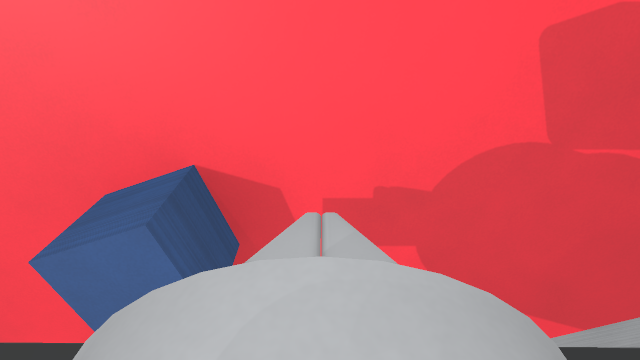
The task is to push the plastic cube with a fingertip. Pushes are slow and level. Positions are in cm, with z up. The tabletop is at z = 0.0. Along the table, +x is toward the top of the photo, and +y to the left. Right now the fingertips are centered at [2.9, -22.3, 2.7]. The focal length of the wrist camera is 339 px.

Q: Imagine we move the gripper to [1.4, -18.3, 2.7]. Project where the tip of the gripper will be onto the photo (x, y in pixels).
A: [182, 264]

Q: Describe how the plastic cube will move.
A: It slides along with almost no turn.

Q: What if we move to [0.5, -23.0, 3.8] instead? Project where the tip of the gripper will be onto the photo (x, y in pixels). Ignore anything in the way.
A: [344, 317]

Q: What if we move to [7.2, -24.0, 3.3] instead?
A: [408, 54]
